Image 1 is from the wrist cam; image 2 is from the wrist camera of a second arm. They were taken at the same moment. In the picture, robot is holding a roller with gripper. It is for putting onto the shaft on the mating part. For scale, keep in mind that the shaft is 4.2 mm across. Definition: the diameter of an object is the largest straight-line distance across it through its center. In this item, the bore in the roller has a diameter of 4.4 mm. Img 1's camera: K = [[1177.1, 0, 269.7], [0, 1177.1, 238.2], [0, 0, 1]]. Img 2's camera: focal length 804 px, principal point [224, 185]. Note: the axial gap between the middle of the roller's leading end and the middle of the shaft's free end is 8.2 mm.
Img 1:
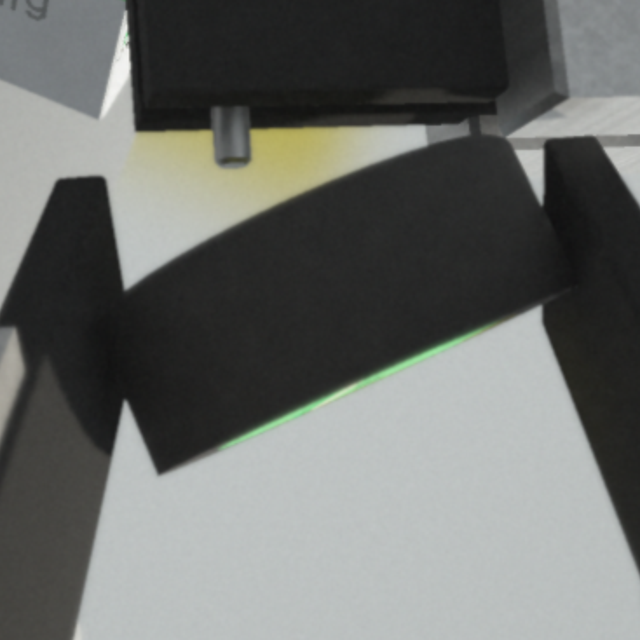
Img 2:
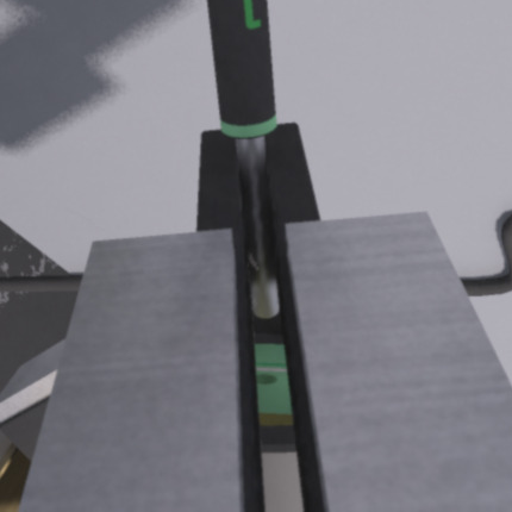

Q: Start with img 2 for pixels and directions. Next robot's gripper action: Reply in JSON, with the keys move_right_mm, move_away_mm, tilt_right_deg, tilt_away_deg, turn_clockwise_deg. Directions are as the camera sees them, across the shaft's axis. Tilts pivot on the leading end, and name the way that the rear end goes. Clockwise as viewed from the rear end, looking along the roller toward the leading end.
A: {"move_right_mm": 1.4, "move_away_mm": 6.7, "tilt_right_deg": 5, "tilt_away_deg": 19, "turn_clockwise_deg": 0}
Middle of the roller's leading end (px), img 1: [302, 236]
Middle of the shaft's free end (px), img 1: [233, 166]
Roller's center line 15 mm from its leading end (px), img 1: [360, 363]
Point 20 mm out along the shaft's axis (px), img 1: [245, 349]
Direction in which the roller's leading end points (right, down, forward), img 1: [-0.41, -0.90, 0.16]
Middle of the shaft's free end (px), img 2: [266, 312]
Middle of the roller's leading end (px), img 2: [264, 379]
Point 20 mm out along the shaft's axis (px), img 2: [274, 404]
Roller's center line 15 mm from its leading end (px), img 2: [263, 465]
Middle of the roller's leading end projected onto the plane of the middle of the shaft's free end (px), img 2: [260, 339]
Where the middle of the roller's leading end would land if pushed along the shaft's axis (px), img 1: [296, 162]
